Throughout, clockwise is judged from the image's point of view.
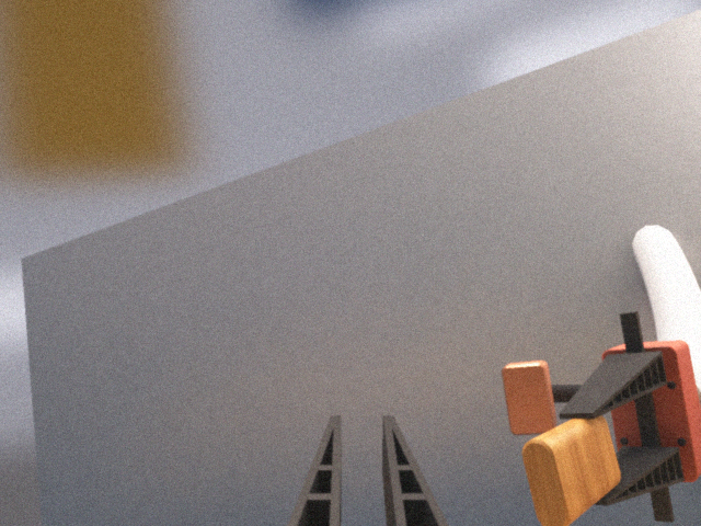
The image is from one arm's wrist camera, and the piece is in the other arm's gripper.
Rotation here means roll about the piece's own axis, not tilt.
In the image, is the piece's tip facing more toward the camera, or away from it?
toward

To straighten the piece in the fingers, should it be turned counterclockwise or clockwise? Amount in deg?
clockwise, 6.0 degrees
